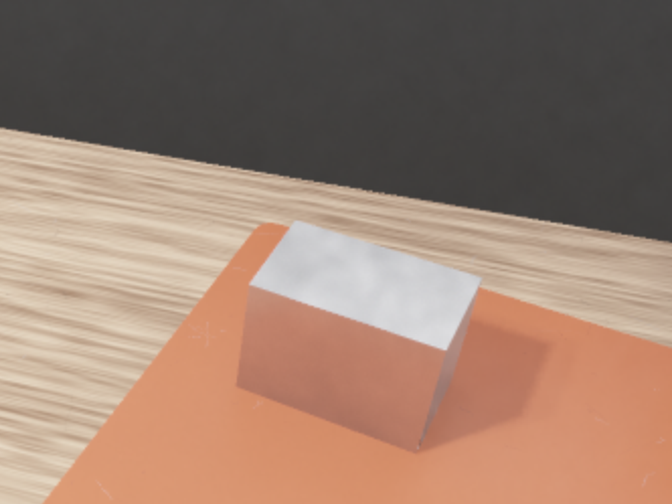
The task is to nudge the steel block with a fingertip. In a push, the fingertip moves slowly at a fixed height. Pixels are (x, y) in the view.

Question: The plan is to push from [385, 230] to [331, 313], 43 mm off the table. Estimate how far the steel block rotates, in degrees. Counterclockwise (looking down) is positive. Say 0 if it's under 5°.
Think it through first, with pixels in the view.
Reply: In the view, it goes mostly down.
The center of mass is at [354, 334]. Projected to the push's height, it's at [359, 310].
The push's line passes left of the center of mass.
Pushing down, left of the center of mass, turns it counterclockwise.
Answer: 22
